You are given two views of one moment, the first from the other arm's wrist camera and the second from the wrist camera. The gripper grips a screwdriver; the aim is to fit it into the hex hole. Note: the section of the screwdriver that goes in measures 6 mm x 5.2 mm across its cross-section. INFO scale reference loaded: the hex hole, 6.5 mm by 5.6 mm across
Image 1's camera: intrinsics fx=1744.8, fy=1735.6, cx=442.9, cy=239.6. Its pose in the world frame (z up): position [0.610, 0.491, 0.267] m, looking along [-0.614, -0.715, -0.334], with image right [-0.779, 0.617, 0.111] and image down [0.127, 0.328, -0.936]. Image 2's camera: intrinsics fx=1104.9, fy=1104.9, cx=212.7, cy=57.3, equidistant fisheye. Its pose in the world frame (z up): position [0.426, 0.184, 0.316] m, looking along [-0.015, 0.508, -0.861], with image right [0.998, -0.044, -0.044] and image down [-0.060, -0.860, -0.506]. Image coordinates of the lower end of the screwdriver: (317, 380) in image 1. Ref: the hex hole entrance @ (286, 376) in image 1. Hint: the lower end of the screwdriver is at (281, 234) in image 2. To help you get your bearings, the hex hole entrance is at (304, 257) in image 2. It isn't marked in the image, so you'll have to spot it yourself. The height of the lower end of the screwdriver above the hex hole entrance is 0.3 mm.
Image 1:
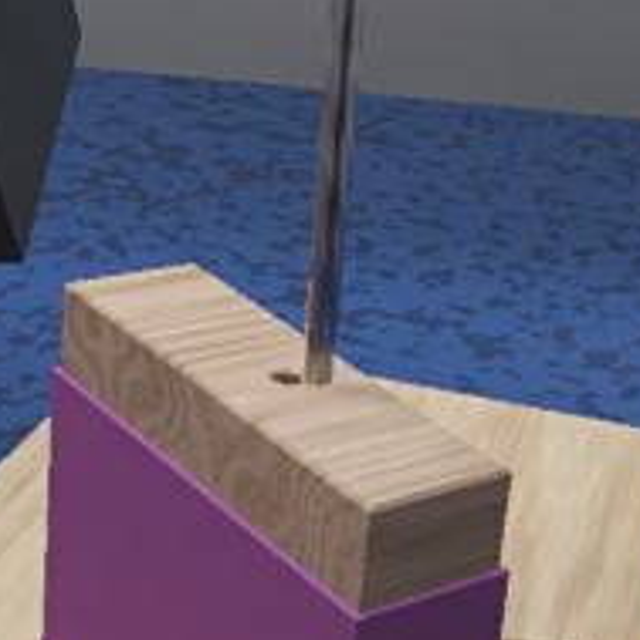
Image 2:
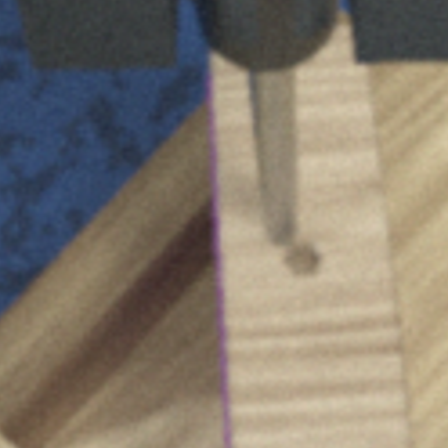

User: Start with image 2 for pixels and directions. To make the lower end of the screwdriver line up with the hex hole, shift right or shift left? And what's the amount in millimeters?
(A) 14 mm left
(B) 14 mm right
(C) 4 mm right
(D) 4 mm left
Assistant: C
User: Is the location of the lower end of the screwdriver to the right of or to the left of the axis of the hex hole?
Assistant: Left
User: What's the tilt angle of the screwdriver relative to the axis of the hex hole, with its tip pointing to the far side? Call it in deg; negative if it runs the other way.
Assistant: 4
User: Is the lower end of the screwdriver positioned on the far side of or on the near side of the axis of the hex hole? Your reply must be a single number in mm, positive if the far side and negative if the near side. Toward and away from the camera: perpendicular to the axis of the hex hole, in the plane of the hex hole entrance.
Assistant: 4
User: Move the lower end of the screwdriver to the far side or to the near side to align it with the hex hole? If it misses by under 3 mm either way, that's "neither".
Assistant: Near side
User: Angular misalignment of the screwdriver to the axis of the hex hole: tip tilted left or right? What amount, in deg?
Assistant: Right, 1 degree
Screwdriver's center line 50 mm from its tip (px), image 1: (338, 116)
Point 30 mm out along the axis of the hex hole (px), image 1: (300, 225)
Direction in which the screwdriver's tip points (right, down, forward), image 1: [-0.09, 0.96, 0.26]
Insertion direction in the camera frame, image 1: [-0.11, 0.94, 0.33]
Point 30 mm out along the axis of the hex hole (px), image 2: (310, 189)
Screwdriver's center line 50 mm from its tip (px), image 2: (274, 124)
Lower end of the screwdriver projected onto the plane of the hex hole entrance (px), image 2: (281, 234)
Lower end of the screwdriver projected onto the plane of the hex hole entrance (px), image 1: (317, 382)
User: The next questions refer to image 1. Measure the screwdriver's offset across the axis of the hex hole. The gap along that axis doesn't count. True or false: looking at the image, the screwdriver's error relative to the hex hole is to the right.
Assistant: True
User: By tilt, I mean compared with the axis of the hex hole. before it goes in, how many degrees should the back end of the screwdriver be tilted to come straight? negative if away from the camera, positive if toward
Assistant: +4°
